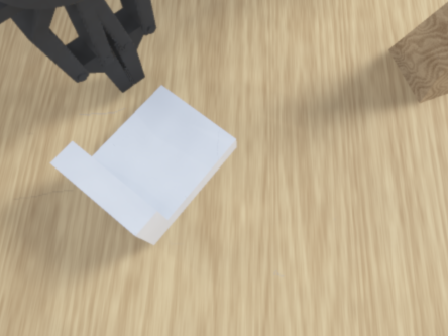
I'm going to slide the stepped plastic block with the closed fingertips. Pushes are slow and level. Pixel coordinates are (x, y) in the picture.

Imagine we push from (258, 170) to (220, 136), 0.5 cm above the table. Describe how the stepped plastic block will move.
It slides, and turns counterclockwise by about 20° (seen from above).
